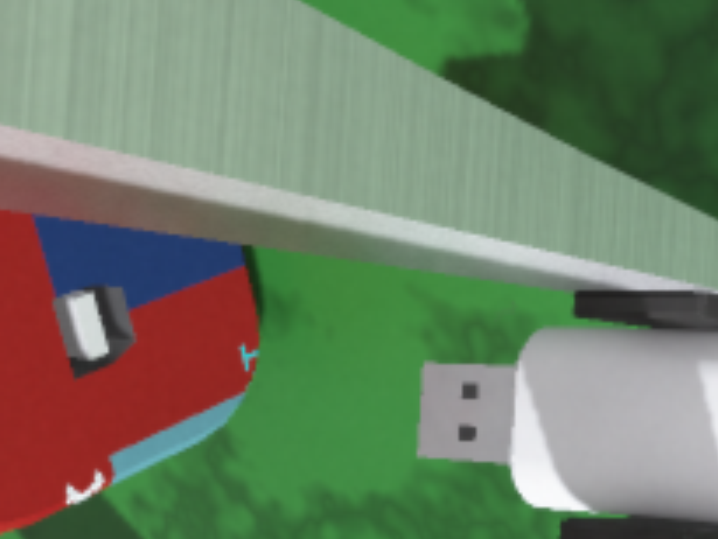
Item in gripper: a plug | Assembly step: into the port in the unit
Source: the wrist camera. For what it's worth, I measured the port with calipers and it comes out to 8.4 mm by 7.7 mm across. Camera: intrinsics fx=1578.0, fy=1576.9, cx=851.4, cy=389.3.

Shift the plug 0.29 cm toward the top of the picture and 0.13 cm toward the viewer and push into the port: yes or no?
No. Swing the plug's rear end 4° toward the bottom of the picture, pivoting on its tip. Turn it 25° anticlockwise, as seen from its rear end. Then make that move, and push it straight in.
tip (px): (448, 411)
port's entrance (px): (96, 327)
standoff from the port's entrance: 4.52 cm
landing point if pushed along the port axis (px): (103, 357)
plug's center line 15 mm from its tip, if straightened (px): (587, 432)
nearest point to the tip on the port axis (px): (443, 376)
